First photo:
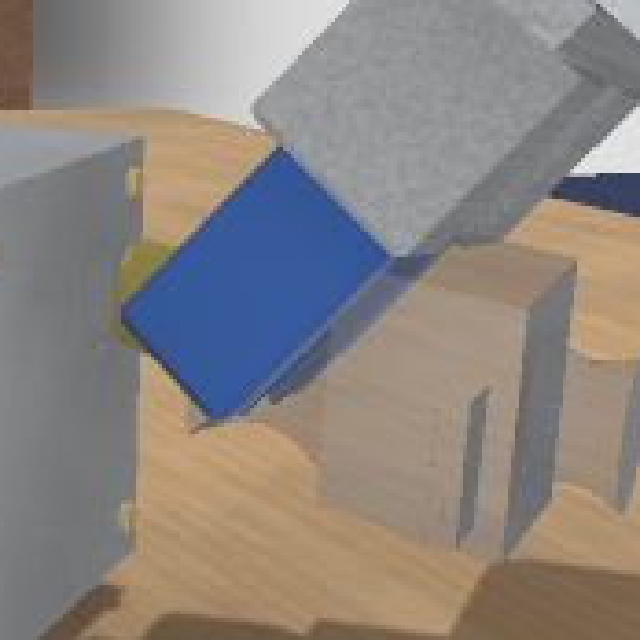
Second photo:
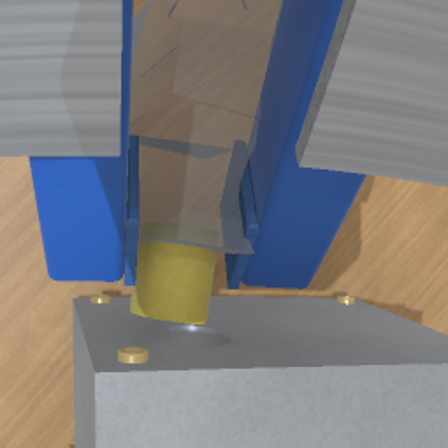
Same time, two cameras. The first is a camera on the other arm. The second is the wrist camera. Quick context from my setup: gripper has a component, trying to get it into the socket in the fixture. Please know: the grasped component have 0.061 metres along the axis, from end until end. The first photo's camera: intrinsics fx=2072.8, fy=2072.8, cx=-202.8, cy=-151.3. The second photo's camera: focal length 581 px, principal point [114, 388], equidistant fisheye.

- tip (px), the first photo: [132, 292]
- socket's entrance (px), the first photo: [100, 295]
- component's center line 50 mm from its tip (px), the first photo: [532, 407]
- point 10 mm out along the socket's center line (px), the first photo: [178, 304]
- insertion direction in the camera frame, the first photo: [-0.89, -0.02, 0.45]
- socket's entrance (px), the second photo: [193, 335]
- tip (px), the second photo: [167, 318]
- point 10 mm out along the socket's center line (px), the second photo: [195, 271]
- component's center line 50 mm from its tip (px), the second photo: [206, 17]
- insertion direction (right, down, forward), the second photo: [0.00, 0.95, 0.32]
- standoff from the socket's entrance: 2.8 mm
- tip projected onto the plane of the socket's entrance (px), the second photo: [166, 336]
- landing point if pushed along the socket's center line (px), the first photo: [111, 289]
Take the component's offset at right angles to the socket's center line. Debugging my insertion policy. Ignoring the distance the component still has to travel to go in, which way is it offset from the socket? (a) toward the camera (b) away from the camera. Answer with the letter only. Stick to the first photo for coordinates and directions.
b
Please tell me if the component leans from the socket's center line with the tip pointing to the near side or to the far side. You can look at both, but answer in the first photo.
far side
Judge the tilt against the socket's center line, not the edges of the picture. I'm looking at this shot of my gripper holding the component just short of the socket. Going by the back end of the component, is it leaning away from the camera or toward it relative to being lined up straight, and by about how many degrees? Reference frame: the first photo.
Toward the camera, 7°
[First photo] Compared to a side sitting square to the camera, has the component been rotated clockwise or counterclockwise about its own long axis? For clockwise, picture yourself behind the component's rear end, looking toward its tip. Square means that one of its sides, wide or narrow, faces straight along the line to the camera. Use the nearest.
counterclockwise
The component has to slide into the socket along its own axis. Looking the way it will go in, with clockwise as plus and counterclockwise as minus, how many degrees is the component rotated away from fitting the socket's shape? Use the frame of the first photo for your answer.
-9°
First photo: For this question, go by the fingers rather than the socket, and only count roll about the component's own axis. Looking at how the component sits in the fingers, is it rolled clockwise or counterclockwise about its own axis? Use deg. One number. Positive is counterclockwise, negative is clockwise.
+17
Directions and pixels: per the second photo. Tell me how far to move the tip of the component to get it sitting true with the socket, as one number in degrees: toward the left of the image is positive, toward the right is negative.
-6°
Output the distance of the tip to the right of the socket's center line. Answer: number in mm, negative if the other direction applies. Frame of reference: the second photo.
-4.2
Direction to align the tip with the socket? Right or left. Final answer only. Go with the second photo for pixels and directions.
right
